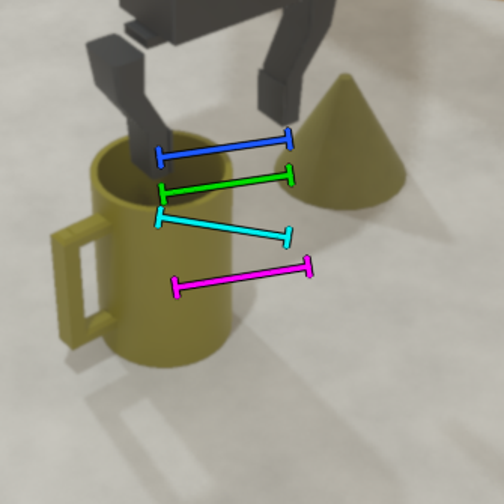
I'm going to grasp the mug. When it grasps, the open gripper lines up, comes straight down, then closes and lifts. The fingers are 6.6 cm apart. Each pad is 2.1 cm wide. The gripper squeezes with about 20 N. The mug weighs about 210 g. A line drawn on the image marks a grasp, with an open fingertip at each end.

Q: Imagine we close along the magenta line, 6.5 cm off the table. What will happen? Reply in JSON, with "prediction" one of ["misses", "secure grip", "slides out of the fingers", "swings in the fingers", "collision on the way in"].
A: {"prediction": "misses"}
